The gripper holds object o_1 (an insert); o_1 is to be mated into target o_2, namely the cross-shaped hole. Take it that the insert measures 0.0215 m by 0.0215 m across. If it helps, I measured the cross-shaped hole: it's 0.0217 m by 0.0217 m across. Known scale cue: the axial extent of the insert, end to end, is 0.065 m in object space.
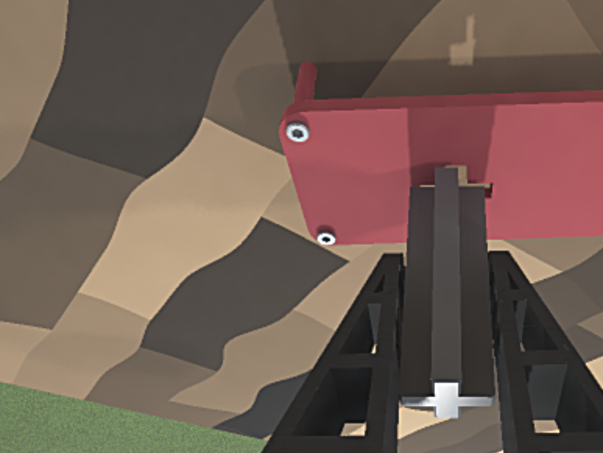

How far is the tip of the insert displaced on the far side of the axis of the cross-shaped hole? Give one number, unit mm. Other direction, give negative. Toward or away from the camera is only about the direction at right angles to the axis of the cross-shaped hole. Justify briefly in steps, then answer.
Leading end at x=447, y=192, cross-shaped hole at x=456, y=192
Gap along the axis ≈ 2.1 mm
Pushed straight in, it lands at x=446, y=187
Its miss has a component of 5.8 px to the near side
Scale that way ≈ 2.33 px/mm
Offset = 5.8 / 2.33 = 2.5 mm
Final answer: -2.5
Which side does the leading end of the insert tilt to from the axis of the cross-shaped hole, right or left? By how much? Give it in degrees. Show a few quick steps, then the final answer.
Leading end at x=447, y=192
50 mm back along its center line: x=446, y=343
If it were straight, that would be at x=456, y=343
The difference has a component of 9.9 px left
At about 4.14 px/mm, that's 9.9 / 4.14 = 2.4 mm
Its rear end leans asin(2.4 / 50) = 3° that way, so its leading end points right
Final answer: 3° right
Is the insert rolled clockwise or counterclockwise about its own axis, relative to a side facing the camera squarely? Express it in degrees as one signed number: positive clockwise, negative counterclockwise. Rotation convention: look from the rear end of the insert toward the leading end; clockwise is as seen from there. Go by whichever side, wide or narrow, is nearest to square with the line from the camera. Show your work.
Across its leading end, its midline runs from x=413, y=192 to x=481, y=191
Square to the camera, that would run from x=413, y=192 to x=481, y=192
So it's rolled about 1° counterclockwise
Final answer: -1
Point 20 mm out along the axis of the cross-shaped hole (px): x=460, y=244
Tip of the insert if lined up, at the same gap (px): x=456, y=197
